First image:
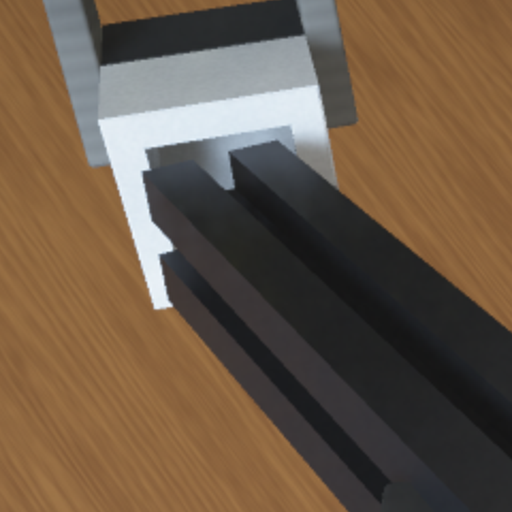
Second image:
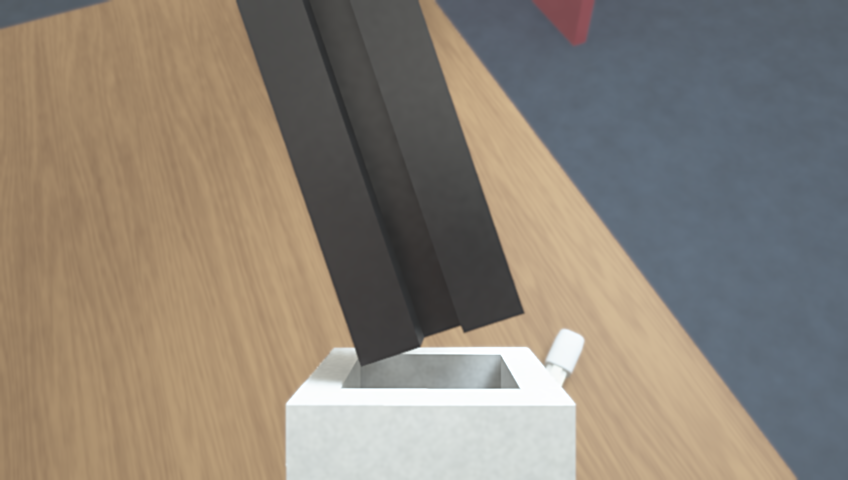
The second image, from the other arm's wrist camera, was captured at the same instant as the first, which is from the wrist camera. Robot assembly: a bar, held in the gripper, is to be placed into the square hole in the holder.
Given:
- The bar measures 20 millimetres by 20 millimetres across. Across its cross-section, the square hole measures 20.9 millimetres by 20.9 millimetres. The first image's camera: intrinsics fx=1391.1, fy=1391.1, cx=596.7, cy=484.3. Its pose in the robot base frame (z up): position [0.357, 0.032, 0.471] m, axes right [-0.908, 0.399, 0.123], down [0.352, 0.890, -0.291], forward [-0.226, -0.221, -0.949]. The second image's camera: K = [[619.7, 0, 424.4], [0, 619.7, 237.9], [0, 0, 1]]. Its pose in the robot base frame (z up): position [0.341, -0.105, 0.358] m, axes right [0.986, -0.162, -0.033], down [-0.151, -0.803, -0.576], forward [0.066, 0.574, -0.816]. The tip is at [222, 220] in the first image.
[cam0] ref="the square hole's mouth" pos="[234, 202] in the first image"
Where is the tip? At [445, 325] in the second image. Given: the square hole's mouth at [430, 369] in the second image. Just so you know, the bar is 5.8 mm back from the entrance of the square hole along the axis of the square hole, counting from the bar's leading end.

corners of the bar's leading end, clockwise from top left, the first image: [140, 171], [277, 139], [295, 264], [167, 300]
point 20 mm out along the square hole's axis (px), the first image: [242, 266]
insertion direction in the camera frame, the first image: [-0.25, -0.59, 0.76]
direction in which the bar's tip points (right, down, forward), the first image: [-0.55, -0.49, 0.67]
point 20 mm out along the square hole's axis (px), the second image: [430, 217]
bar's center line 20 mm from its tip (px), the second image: [396, 181]
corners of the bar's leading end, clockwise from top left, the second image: [385, 334], [513, 292], [525, 313], [360, 366]
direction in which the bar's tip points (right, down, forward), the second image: [0.32, 0.95, 0.01]
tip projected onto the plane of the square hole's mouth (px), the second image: [445, 369]
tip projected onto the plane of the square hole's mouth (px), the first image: [220, 202]
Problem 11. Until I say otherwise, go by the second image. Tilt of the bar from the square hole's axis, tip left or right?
right
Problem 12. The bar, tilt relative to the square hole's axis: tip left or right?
right
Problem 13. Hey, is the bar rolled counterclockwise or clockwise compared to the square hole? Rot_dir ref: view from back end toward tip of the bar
clockwise
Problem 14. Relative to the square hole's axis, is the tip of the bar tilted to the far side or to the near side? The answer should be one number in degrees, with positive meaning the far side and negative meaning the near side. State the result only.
0
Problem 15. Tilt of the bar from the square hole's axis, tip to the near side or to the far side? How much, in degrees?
0°
